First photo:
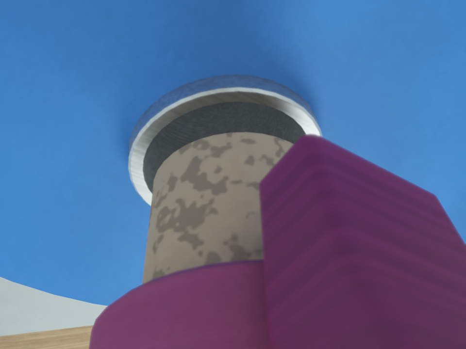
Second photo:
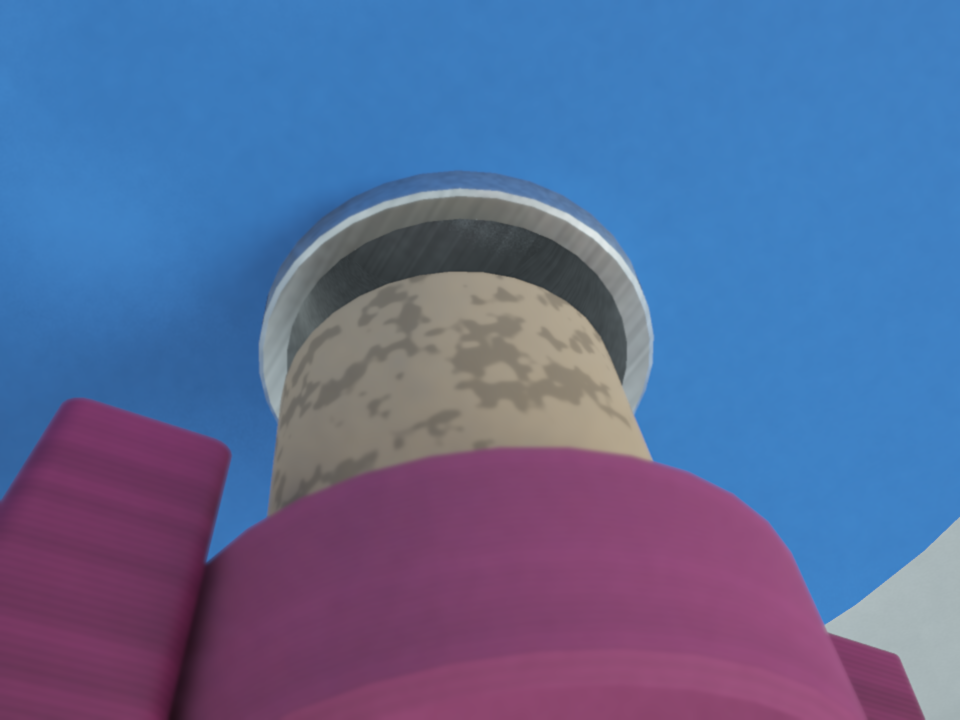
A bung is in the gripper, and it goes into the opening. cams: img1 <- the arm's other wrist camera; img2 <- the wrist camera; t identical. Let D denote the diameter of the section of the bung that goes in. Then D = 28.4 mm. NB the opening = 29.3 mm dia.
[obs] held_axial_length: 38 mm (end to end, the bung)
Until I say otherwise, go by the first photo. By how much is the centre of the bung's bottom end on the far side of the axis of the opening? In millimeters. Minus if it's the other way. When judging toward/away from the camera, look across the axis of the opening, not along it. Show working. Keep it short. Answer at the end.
The first photo: leading end at (236,190), opening at (228,168)
The second photo: leading end at (450,410), opening at (458,370)
Let g be the gap along the axis, d the offset away from the first photo's camera, and s the offset to the right in the first photo
s ≈ 0.7 mm
In the first photo it looks 3.8 mm out along the axis: 0.73 g + 0.68 d = 3.8
In the second photo it looks -0.9 mm across the axis (right is positive): 0.99 d - 0.13 s = -0.9
Solving: g = 6.0 mm, d = -0.8 mm
=> -0.8
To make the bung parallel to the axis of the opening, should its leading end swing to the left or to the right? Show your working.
Leading end at (236,190)
20 mm back along its center line: (245,304)
If it were straight, that would be at (255,301)
The difference has a component of 10.9 px to the left
At about 7.31 px/mm, that's 10.9 / 7.31 = 1.5 mm
Its rear end leans asin(1.5 / 20) = 4° that way, so its leading end points to the right
=> Left
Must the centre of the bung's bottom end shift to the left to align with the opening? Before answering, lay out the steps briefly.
Leading end at (236,190), opening at (228,168)
Gap along the axis ≈ 6.0 mm
Pushed straight in, it lands at (231,164)
Its miss has a component of 3.9 px to the right
Scale that way ≈ 5.79 px/mm
Offset = 3.9 / 5.79 = 0.7 mm
=> Yes
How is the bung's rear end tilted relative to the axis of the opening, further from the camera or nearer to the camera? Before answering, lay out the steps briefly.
Leading end at (236,190)
20 mm back along its center line: (245,304)
If it were straight, that would be at (255,301)
The difference has a component of 2.4 px further from the camera
At about 3.43 px/mm, that's 2.4 / 3.43 = 0.7 mm
Its rear end leans asin(0.7 / 20) = 2° that way, so its leading end points nearer to the camera
=> Further
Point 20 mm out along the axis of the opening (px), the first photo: (244,267)
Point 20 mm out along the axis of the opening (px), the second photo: (473,539)
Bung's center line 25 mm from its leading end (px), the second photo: (488,681)
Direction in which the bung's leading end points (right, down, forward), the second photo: [-0.12, -0.63, 0.77]
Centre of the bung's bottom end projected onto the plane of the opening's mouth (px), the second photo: (447,366)
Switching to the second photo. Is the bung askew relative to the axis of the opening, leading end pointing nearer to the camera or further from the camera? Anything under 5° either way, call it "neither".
neither
